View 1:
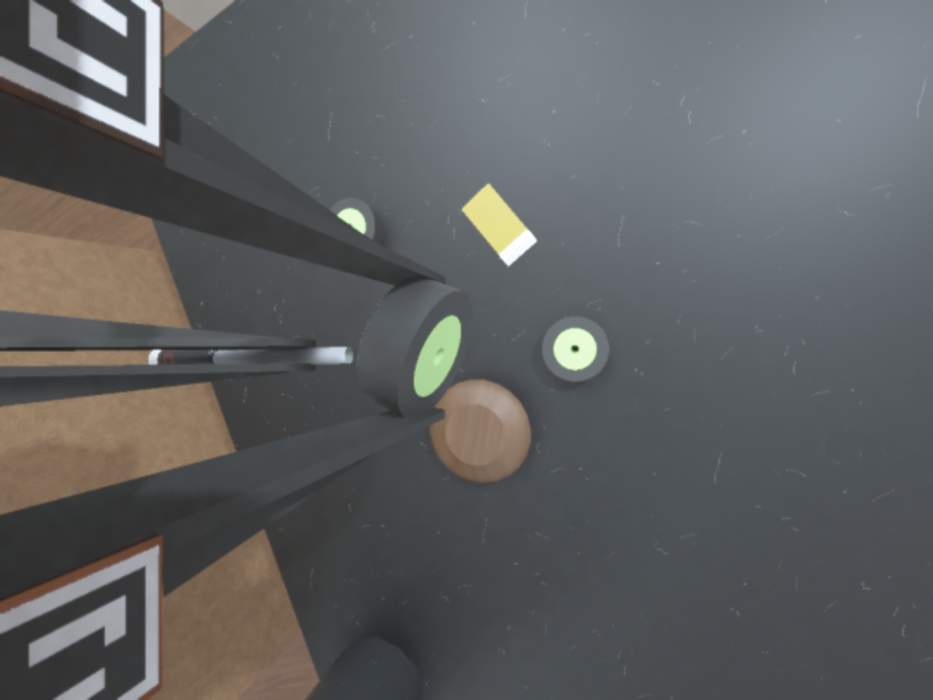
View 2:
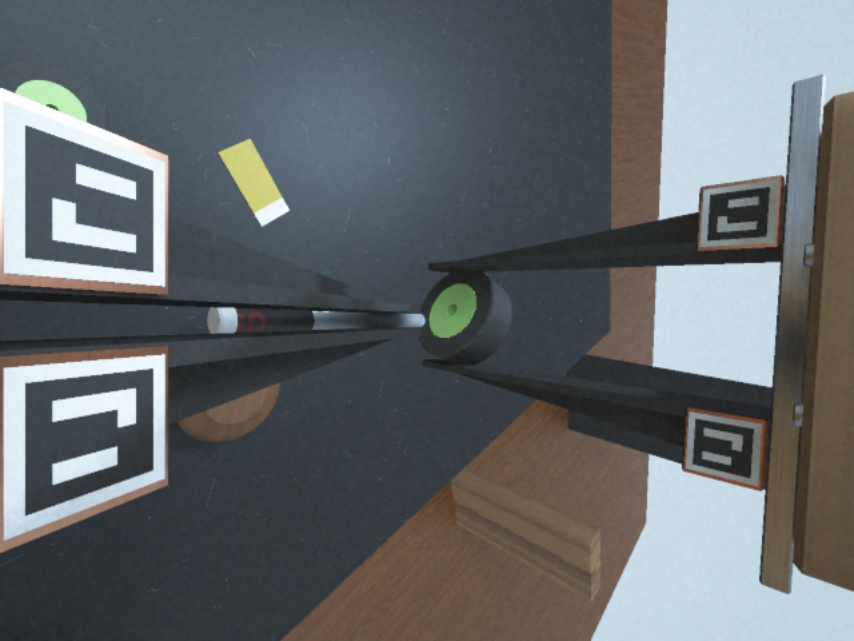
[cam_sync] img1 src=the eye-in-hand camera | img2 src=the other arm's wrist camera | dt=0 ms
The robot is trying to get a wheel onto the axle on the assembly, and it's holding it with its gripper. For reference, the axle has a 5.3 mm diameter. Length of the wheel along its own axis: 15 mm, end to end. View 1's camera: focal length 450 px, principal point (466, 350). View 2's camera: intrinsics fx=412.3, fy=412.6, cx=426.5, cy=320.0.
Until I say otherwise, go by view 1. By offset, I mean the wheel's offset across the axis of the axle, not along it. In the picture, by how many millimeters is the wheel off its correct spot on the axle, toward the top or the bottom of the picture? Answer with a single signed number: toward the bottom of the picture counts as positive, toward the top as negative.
-4.5 mm

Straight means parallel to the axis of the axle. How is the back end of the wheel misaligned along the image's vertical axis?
Tilted down

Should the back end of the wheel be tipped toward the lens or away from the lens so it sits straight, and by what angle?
Away from the lens, 7°

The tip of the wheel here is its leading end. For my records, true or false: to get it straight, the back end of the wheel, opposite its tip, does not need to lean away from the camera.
False

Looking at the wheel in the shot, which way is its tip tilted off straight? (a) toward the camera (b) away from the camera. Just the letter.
b

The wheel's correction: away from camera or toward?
Away from the camera.

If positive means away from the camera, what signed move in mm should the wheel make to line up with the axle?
+1.6 mm

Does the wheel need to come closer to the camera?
No.
